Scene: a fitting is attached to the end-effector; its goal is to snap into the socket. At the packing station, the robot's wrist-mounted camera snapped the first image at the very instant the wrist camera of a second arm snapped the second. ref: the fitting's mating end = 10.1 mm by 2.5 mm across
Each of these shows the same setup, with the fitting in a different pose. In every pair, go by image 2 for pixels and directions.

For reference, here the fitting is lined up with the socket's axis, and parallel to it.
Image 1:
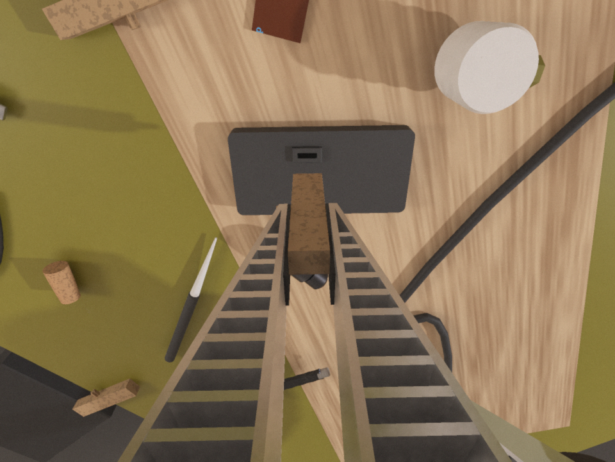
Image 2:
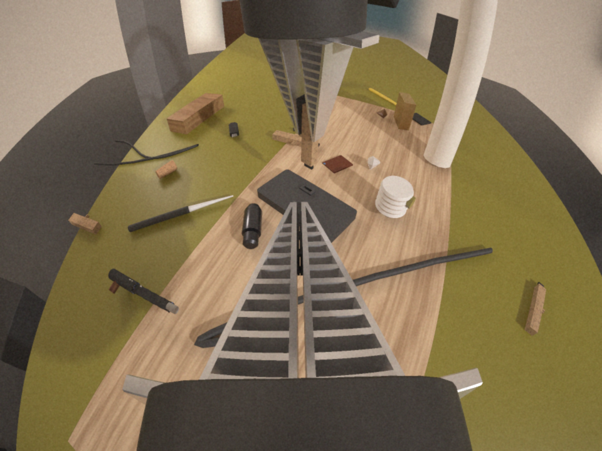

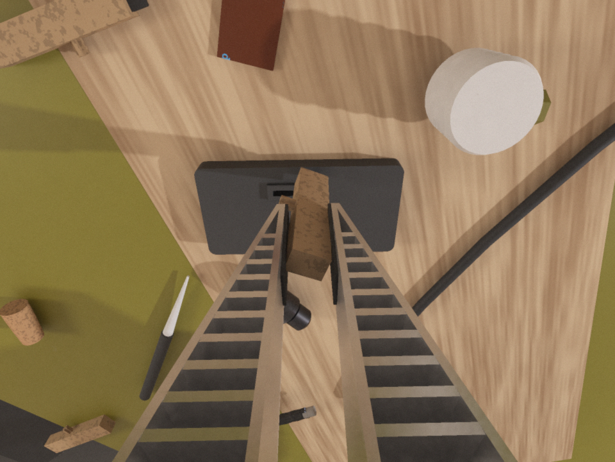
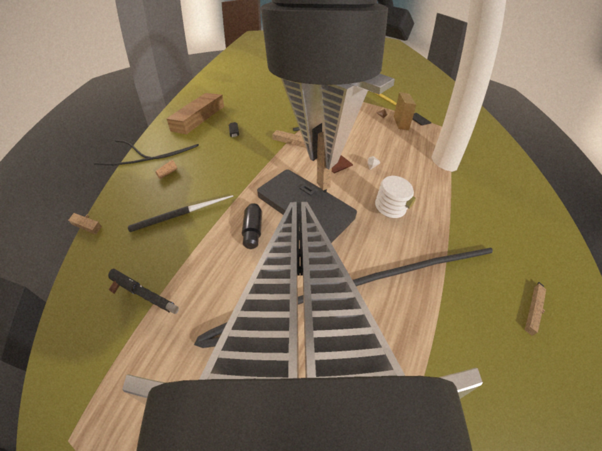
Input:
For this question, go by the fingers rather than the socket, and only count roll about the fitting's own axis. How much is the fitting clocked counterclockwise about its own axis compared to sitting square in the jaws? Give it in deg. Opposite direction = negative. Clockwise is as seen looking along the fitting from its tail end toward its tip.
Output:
-20.7

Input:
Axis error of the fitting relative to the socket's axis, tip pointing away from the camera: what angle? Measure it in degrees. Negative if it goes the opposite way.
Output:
0.0

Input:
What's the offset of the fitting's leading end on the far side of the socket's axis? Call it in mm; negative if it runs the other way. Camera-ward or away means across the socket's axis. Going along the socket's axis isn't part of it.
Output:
-0.1

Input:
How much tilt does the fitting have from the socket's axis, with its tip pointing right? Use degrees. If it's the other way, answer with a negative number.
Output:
2.6

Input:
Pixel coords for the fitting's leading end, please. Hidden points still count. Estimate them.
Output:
[323, 189]

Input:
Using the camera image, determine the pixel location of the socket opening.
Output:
[307, 188]

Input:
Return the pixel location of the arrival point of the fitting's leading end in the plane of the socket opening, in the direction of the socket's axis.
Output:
[323, 190]

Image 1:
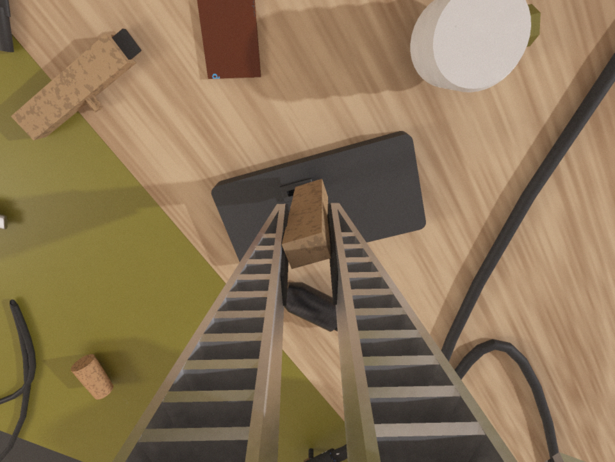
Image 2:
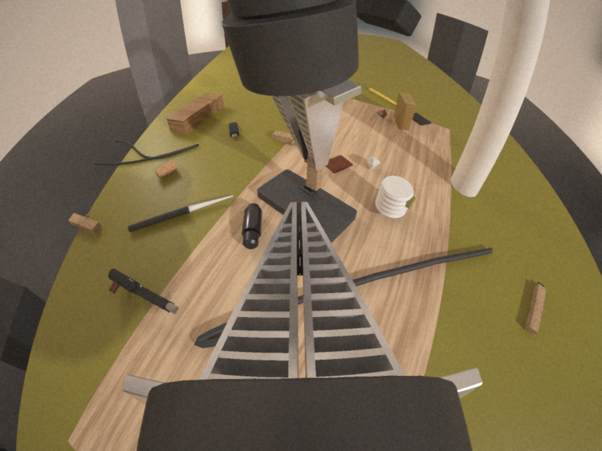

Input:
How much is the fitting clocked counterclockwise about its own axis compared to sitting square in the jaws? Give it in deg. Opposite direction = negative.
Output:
17.4

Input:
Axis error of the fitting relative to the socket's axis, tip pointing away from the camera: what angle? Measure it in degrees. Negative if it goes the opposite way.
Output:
-1.3

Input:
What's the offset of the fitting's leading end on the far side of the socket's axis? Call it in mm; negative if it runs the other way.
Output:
-4.2

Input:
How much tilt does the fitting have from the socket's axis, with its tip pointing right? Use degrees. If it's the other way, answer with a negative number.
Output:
-0.7

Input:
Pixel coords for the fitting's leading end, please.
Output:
[313, 190]

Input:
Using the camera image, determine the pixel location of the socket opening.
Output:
[307, 188]

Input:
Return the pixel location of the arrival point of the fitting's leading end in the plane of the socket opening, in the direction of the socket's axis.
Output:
[313, 191]

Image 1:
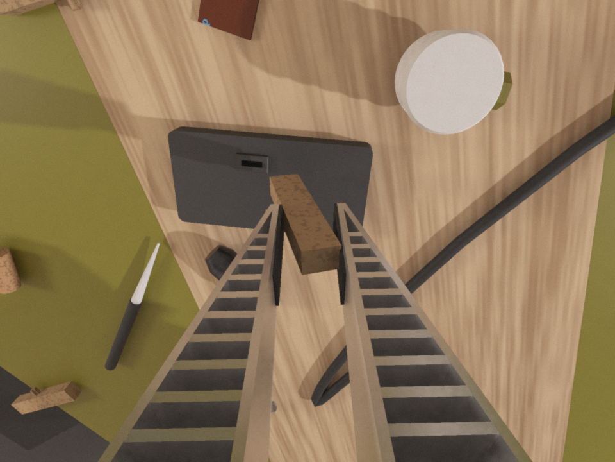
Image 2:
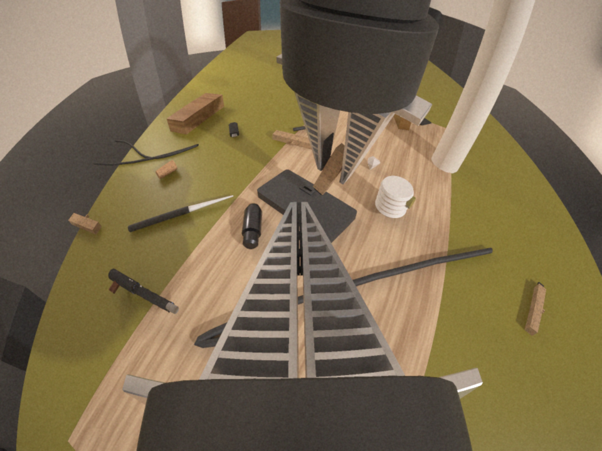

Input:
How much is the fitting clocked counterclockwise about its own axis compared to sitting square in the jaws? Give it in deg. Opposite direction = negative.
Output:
-0.4

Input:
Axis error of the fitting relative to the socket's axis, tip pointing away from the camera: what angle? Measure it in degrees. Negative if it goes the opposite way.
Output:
14.1

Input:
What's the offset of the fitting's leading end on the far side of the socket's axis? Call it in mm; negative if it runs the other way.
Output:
-12.3

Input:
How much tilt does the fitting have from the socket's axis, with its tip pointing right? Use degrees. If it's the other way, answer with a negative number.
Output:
-15.4

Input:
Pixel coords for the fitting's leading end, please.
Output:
[318, 191]

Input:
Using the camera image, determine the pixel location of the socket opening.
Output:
[307, 188]

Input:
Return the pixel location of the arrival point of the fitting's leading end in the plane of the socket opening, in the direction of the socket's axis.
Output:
[317, 197]
